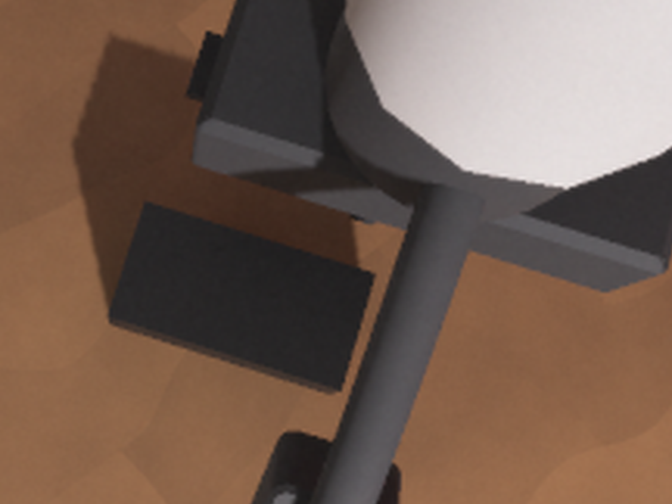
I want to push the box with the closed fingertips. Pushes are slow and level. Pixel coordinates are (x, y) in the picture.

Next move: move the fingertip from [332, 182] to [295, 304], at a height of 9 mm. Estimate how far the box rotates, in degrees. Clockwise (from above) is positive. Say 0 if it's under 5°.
24
